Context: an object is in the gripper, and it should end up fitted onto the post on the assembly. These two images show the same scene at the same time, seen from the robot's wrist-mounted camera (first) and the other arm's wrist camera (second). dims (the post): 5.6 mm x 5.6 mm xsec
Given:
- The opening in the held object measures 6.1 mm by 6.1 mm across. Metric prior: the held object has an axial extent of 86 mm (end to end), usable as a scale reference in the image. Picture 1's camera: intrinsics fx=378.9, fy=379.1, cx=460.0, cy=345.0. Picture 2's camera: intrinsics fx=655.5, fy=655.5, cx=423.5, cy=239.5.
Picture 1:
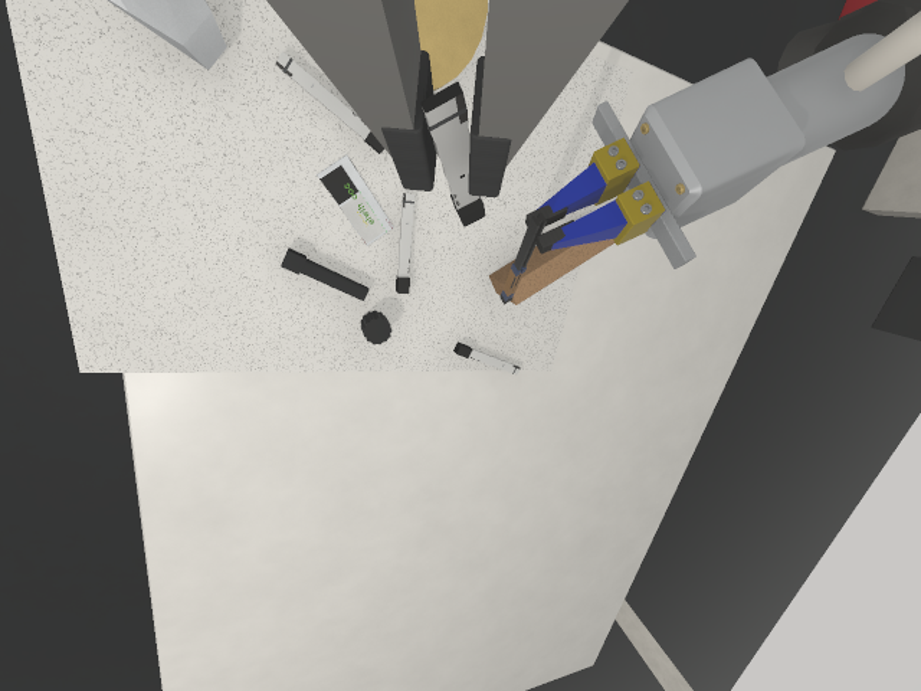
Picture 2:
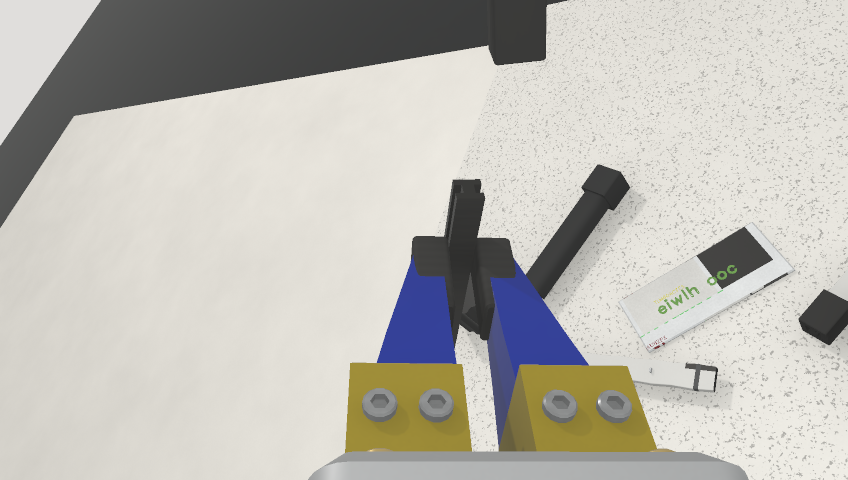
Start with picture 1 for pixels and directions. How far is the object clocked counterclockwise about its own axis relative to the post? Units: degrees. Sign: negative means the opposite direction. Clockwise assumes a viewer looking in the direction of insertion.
-4
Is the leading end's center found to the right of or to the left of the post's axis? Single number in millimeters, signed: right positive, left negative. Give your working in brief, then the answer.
Leading end at (469, 211), post at (539, 219)
Gap along the axis ≈ 11.4 mm
Pushed straight on, it lands at (469, 223)
Its miss has a component of 67.2 px left
Scale that way ≈ 2.07 px/mm
Offset = 67.2 / 2.07 = 32.5 mm
Answer: -32.5
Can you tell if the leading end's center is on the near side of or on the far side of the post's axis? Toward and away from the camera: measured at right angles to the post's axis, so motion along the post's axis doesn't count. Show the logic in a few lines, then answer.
Picture 1: leading end at (469, 211), post at (539, 219)
Picture 2: leading end at (516, 54), post at (468, 188)
Let g be the gap along the axis, d the offset away from picture 1's camera, and s the offset to the right in picture 1
s ≈ -32.4 mm
In picture 1 it looks -7.6 mm out along the axis: 0.51 g + 0.85 d + 0.14 s = -7.6
In picture 2 it looks 30.6 mm out along the axis: 0.76 g - 0.29 d - 0.59 s = 30.6
Solving: g = 11.2 mm, d = -10.3 mm
Answer: Near side
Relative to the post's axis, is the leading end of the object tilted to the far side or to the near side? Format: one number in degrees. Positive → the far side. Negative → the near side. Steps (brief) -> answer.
Leading end at (469, 211)
50 mm back along its center line: (458, 164)
If it were straight, that would be at (474, 129)
The difference has a component of 34.3 px to the near side
At about 2.79 px/mm, that's 34.3 / 2.79 = 12.3 mm
Its tail end leans asin(12.3 / 50) = 14° that way, so its leading end points to the far side
Answer: 14
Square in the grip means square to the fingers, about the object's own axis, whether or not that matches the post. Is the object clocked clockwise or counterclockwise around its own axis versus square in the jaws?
Counterclockwise
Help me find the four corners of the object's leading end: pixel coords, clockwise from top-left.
(453, 205), (475, 194), (486, 216), (464, 227)
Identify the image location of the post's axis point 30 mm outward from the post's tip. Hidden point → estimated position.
(555, 181)
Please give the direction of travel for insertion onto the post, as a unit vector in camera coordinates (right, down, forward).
[-0.01, 0.17, 0.98]
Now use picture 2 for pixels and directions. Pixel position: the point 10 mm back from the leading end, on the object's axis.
(515, 8)
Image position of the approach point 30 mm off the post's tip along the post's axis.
(493, 51)
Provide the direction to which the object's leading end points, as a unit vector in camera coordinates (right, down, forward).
[0.09, 0.81, 0.58]
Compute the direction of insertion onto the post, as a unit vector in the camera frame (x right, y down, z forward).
[-0.08, 0.69, 0.72]
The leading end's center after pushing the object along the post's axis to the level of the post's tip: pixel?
(507, 98)
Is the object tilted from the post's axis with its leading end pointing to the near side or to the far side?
Near side
